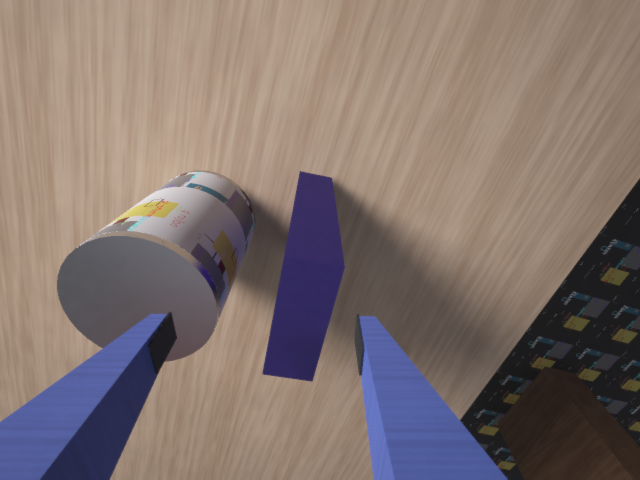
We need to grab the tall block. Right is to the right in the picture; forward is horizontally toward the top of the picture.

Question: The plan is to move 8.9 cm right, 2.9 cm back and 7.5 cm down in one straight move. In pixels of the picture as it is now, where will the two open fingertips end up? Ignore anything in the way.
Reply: (389, 275) and (493, 277)

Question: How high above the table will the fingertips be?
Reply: 7.8 cm

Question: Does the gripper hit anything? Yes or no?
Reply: Yes

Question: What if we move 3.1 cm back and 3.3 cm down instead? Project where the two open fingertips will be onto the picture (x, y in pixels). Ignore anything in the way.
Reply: (215, 329) and (344, 330)

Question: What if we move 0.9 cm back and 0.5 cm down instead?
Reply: (184, 334) and (351, 336)

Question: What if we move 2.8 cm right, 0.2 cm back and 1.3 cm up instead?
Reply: (252, 358) and (450, 360)

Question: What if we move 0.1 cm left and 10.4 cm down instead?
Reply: (237, 210) and (335, 212)
